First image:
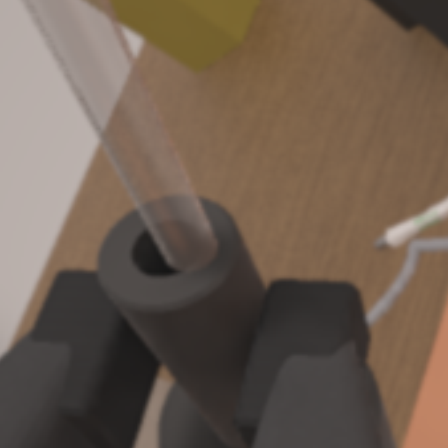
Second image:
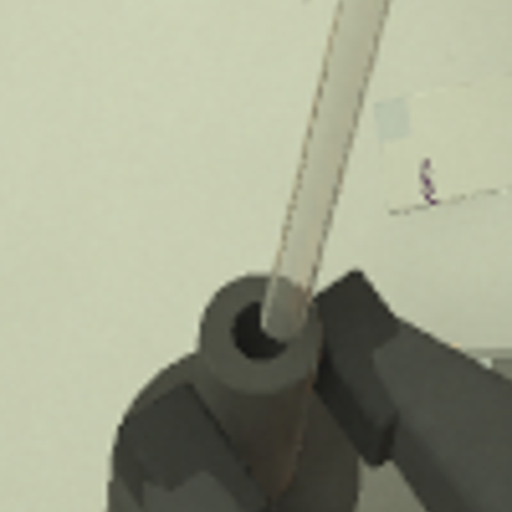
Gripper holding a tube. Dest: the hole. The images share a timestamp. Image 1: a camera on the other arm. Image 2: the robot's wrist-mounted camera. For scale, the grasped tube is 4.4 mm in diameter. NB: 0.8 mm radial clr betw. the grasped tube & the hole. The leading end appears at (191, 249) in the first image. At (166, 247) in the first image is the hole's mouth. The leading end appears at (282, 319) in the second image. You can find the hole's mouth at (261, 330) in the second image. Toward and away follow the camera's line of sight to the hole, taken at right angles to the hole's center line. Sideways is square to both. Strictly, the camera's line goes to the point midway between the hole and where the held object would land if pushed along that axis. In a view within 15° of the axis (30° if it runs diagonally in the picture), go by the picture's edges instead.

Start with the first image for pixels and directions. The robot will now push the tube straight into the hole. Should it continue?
No. Move the tube 1.7 mm left and 1.6 mm to the far side. Then push it straight in.
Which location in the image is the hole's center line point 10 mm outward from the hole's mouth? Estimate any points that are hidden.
(117, 166)
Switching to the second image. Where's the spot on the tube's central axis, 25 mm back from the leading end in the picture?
(315, 193)
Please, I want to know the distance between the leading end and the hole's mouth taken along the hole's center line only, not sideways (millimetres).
0.2
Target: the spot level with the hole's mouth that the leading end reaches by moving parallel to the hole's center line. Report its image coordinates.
(282, 320)
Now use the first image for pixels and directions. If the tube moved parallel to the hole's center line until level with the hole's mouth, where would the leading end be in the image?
(192, 251)
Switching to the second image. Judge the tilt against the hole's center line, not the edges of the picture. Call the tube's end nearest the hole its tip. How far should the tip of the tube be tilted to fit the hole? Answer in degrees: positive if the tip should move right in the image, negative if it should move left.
+2°
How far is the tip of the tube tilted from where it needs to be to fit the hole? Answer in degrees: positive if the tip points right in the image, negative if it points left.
-2°
